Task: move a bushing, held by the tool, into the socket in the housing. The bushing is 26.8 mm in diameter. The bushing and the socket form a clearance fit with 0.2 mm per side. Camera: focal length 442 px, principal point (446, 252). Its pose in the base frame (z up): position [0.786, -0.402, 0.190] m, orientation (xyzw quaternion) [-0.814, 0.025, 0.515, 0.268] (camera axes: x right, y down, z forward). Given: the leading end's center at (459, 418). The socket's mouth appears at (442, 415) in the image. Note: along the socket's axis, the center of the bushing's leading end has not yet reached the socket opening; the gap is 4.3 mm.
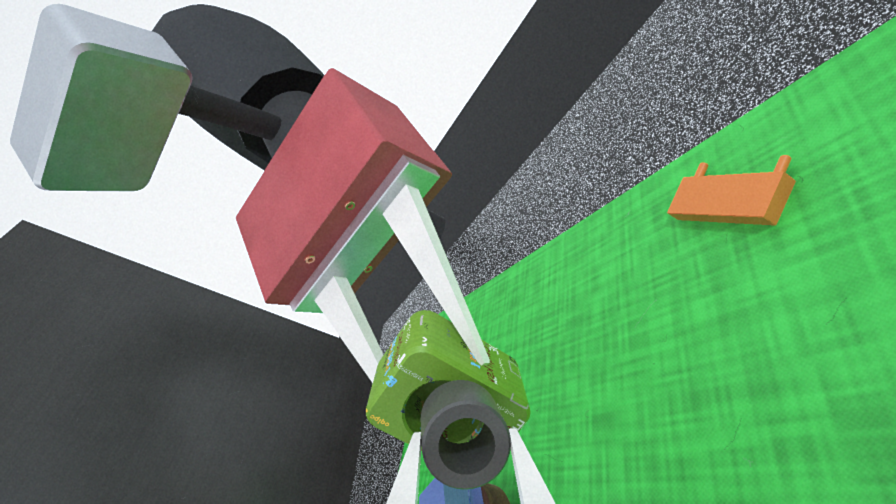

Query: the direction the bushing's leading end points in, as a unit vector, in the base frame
[-0.85, 0.46, -0.25]

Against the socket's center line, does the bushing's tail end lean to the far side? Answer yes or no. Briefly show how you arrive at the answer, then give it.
Leading end at (459, 418)
20 mm back along its center line: (466, 445)
If it were straight, that would be at (461, 464)
The difference has a component of 16.2 px to the near side
At about 2.68 px/mm, that's 16.2 / 2.68 = 6.0 mm
Its tail end leans asin(6.0 / 20) = 17° that way, so its leading end points to the far side
Answer: No

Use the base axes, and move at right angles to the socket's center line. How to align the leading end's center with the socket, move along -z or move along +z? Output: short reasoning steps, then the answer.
Move right ≈ -5.8 mm, along [0.48, 0.25, -0.84]
Move to the far side ≈ 1.9 mm, along [-0.56, -0.66, -0.51]
z: -5.8 × -0.84 + 1.9 × -0.51 = 3.9 mm
Answer: +z

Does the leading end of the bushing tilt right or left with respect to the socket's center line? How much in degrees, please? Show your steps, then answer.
Leading end at (459, 418)
20 mm back along its center line: (466, 445)
If it were straight, that would be at (461, 464)
The difference has a component of 5.2 px right
At about 3.35 px/mm, that's 5.2 / 3.35 = 1.6 mm
Its tail end leans asin(1.6 / 20) = 5° that way, so its leading end points left
Answer: Left, 5 degrees

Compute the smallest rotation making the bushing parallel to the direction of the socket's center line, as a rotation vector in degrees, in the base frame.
[6, 1, -17]

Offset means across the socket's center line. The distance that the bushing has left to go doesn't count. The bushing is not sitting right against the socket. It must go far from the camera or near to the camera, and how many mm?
Far from the camera, by 1.9 mm.
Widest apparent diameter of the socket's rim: 77 px
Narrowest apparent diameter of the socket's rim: 63 px
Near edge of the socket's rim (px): (442, 382)
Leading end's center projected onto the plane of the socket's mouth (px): (459, 410)
